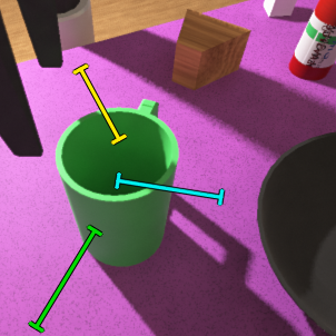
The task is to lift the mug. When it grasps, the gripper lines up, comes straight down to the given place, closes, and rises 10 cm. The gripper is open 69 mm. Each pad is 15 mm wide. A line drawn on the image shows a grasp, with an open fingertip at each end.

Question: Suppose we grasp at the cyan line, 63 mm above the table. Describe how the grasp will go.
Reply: It's held firmly, and lifts cleanly.
